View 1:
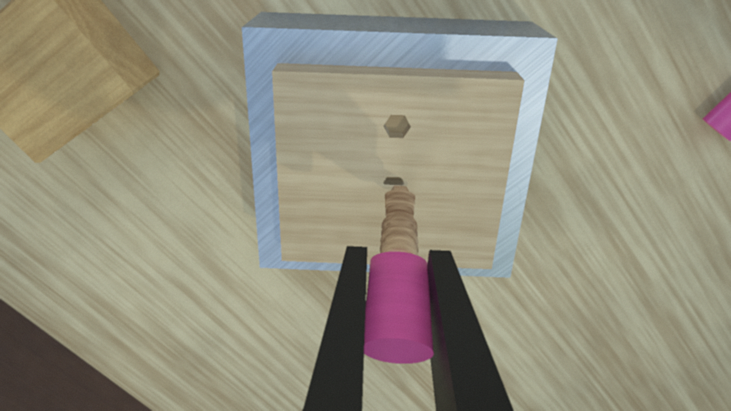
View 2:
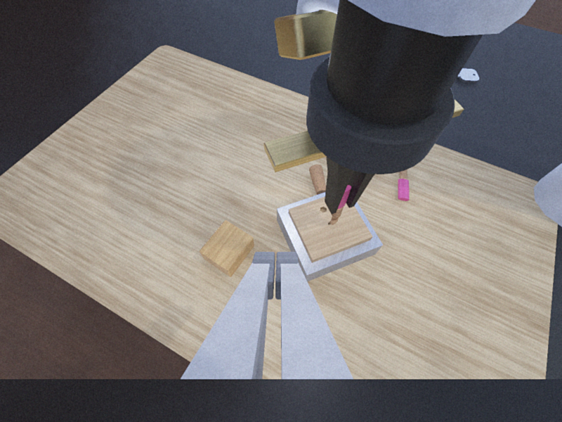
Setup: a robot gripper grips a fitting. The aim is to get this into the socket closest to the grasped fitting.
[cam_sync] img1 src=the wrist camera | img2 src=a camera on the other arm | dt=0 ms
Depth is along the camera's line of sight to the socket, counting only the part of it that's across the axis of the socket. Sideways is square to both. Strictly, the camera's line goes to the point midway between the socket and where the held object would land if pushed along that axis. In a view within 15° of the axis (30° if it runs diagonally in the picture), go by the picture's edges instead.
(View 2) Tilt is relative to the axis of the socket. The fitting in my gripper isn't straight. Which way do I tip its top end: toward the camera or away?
Away from the camera.
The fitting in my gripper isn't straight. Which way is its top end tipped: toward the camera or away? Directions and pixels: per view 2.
Toward the camera.
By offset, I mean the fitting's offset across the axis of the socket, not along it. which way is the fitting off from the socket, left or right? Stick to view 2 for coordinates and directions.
right
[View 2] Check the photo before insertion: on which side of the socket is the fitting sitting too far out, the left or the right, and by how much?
The right, 2.7 mm
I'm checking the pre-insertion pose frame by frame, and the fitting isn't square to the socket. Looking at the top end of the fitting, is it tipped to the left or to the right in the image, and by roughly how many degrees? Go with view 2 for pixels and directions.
To the left, about 1.7°
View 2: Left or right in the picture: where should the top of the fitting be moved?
Right
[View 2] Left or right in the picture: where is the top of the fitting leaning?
Left
